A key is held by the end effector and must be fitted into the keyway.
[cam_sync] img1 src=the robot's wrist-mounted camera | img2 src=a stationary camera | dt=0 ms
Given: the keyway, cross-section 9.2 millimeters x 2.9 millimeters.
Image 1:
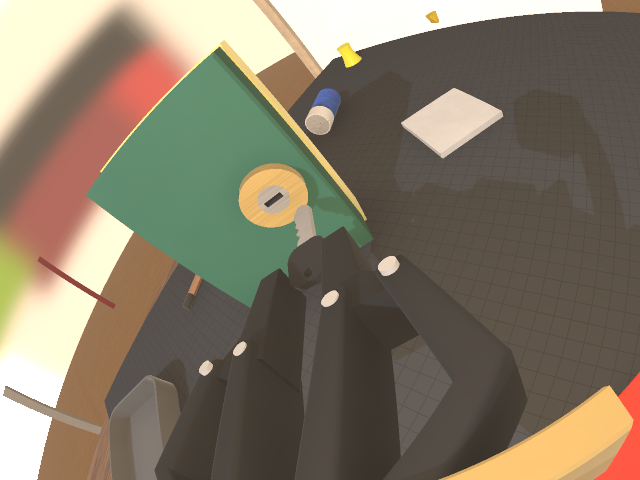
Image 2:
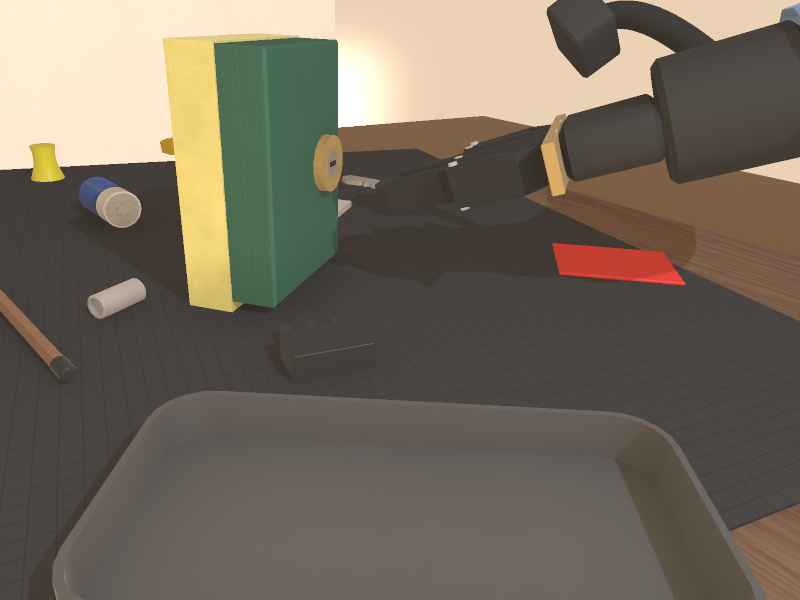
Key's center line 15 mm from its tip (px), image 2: (366, 182)
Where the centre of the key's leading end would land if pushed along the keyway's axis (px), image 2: (337, 177)
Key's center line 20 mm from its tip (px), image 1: (306, 240)
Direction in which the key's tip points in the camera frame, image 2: [-0.92, -0.22, 0.32]
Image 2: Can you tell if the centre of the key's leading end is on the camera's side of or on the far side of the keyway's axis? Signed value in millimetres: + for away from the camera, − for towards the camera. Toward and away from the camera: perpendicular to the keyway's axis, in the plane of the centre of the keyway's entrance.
9.8
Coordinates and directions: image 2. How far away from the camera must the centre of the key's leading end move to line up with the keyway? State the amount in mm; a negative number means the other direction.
-9.8
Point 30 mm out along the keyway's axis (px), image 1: (280, 244)
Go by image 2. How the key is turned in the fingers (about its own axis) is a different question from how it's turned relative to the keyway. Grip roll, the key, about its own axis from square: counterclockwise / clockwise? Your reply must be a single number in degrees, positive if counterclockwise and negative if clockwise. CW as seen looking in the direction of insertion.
6
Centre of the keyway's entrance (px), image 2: (332, 163)
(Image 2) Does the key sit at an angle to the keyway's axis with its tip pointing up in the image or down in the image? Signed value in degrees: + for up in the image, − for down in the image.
3
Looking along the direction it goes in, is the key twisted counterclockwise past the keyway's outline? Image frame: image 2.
Yes.
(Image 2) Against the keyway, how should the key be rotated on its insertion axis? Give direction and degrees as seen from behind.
Clockwise 6°
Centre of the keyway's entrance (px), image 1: (273, 199)
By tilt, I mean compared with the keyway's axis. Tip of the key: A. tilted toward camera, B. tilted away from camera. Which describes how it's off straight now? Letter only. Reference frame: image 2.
B
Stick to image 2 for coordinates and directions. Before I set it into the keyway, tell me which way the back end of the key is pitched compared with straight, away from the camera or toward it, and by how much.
Toward the camera by 6°
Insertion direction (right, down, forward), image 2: [-0.96, -0.15, 0.24]
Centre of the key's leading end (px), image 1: (301, 207)
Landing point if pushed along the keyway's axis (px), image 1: (300, 203)
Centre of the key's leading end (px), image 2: (343, 178)
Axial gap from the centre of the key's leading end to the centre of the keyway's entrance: 3.3 mm
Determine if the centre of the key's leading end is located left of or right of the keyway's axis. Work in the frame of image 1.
Right
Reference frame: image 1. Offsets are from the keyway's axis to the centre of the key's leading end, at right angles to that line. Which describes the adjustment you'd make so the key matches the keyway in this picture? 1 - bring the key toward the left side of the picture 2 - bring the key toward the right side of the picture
1
